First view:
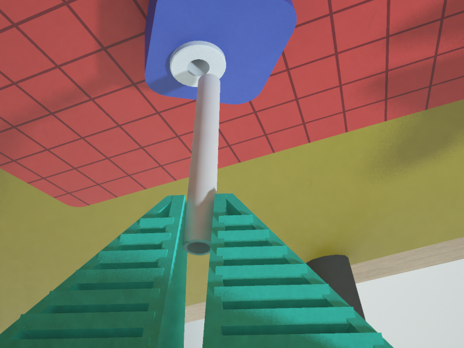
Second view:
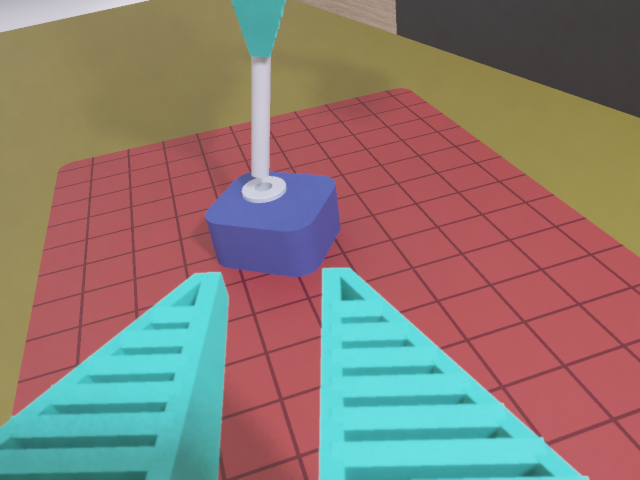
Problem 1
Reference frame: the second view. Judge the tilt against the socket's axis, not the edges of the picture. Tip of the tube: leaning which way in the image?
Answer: Left

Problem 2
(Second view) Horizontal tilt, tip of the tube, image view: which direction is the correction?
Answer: Right

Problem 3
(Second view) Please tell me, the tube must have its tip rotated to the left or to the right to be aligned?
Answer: To the right.

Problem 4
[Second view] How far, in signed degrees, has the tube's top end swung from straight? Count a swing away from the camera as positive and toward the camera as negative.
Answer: +5°

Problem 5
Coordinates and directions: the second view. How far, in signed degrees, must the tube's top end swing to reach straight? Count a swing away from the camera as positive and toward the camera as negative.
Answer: -5°

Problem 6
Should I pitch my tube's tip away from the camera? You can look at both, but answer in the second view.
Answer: Yes.

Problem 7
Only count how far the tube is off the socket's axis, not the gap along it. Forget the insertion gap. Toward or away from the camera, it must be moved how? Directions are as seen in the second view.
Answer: Away from the camera
